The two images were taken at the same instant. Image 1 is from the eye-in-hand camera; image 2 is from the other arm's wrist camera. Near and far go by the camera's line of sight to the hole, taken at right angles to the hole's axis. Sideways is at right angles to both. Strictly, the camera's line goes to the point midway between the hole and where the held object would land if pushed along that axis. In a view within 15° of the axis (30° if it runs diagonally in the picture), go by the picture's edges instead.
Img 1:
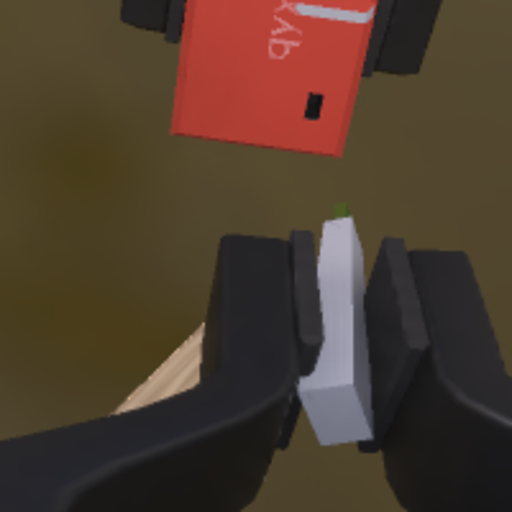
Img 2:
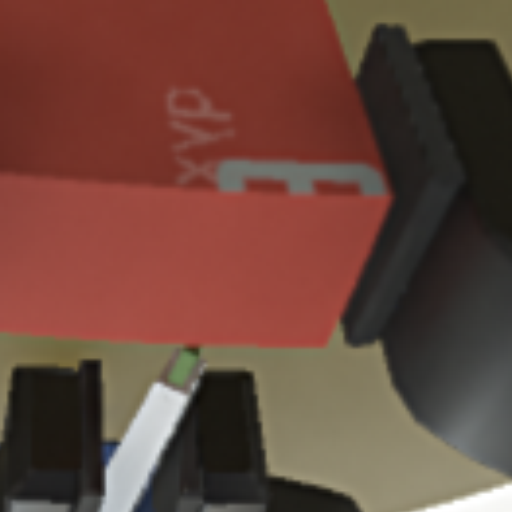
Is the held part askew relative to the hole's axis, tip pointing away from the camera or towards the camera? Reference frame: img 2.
Away
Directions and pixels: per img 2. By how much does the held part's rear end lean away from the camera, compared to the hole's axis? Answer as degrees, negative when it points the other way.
-3
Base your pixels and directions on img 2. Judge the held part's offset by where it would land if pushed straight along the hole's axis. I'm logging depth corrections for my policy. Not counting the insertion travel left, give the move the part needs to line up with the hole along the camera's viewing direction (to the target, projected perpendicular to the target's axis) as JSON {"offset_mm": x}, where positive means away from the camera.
{"offset_mm": -3}
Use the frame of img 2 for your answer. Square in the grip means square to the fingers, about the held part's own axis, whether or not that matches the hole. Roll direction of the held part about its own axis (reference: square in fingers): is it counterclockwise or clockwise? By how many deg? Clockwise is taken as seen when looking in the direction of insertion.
Counterclockwise, 27°
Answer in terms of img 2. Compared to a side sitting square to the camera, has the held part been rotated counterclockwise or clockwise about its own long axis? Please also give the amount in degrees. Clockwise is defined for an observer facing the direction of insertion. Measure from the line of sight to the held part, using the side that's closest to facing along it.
Unclear from this view: somewhere between 10° clockwise and 20° counterclockwise. I'd look again from closer, or from another side.
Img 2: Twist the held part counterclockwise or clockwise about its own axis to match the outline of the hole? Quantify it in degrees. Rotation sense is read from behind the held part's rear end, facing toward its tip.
Clockwise, 27°
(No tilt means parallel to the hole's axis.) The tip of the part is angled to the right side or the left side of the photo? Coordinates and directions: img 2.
It is angled to the right side.
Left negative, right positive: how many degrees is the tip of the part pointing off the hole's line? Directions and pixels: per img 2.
4°
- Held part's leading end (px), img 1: x=344, y=214
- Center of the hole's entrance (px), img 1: x=313, y=106
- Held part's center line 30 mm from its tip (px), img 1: x=336, y=408
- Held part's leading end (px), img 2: x=196, y=341
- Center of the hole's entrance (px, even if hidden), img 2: x=214, y=198
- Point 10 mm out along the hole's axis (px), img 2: x=187, y=282
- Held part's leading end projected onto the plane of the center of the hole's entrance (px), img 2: x=253, y=180
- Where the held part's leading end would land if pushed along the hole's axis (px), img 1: x=334, y=124
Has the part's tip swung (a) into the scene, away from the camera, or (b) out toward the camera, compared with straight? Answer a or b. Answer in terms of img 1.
a
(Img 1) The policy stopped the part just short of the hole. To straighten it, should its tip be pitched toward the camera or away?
Its tip should be pitched toward the camera.
